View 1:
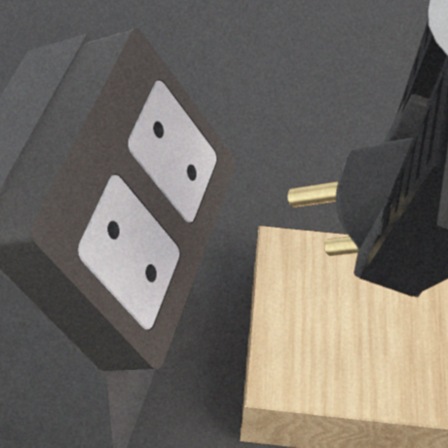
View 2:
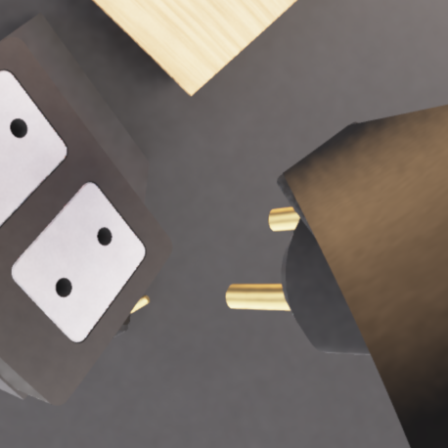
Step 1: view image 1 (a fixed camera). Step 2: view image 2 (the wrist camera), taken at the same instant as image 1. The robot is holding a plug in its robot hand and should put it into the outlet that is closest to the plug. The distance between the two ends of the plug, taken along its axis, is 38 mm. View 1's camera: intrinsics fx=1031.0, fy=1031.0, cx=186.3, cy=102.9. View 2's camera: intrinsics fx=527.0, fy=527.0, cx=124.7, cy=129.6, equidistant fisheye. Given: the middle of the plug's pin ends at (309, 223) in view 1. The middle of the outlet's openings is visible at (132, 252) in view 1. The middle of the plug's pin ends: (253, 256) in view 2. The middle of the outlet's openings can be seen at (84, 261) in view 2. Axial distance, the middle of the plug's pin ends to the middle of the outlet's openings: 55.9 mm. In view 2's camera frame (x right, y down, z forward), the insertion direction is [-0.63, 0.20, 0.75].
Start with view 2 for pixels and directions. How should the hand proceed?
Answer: Shift the plug 1.6 mm away from the viewer. Then slide it straight in.
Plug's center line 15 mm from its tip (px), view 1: (365, 216)
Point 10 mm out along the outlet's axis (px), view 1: (161, 248)
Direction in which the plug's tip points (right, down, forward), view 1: [-0.79, 0.18, 0.58]
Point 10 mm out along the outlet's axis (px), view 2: (107, 261)
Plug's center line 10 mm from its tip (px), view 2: (299, 253)
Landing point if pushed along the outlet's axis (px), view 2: (79, 262)
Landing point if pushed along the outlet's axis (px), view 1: (131, 246)

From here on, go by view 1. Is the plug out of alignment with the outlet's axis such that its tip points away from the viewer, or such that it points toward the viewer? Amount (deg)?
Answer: Away, 1 degree
